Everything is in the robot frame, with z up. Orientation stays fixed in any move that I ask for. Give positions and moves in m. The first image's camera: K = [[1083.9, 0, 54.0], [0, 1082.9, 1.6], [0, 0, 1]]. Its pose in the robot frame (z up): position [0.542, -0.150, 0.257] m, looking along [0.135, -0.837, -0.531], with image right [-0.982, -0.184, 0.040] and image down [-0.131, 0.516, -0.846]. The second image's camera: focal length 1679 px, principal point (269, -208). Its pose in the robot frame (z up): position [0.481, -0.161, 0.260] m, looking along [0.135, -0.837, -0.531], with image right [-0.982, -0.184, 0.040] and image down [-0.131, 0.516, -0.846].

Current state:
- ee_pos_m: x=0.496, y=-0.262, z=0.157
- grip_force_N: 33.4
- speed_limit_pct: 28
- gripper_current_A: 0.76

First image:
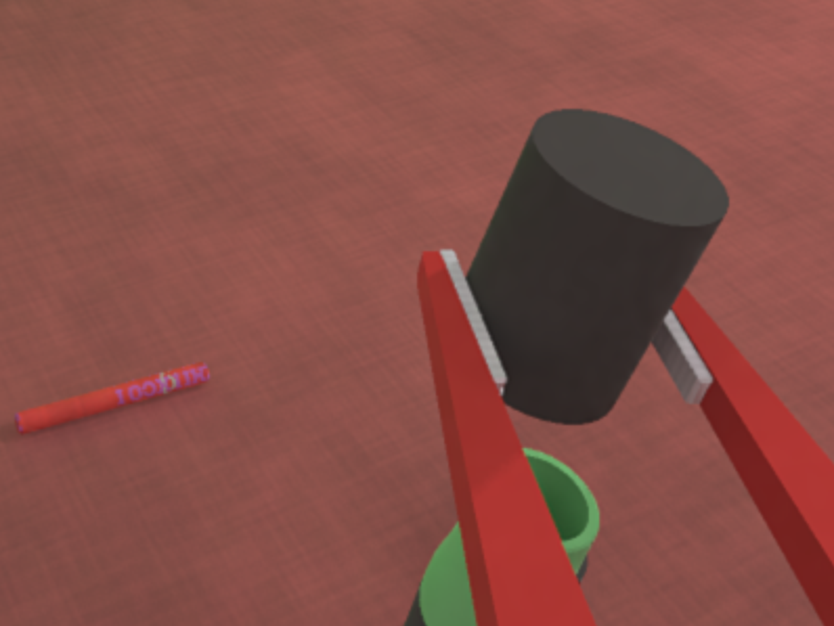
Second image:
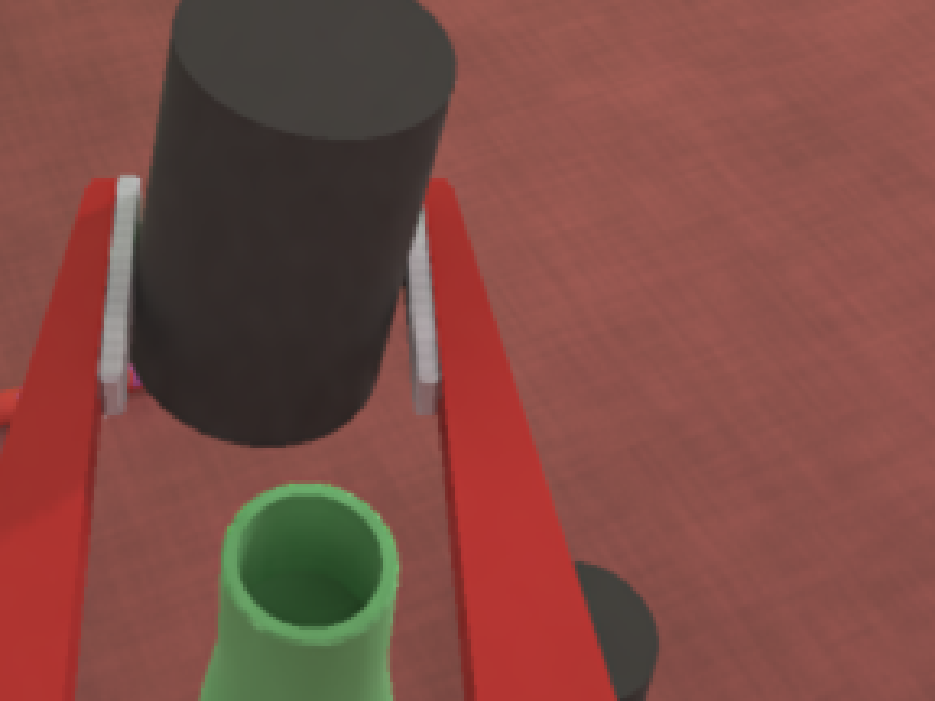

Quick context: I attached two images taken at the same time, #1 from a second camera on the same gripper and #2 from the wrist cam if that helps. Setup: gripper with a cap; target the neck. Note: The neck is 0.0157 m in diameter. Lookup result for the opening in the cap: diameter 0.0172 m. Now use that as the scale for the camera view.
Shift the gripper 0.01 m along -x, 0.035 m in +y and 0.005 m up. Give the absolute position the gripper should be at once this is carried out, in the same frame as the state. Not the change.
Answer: x=0.486, y=-0.227, z=0.162
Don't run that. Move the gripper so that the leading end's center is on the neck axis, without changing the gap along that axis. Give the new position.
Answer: x=0.489, y=-0.259, z=0.157
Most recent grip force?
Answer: 33.4 N
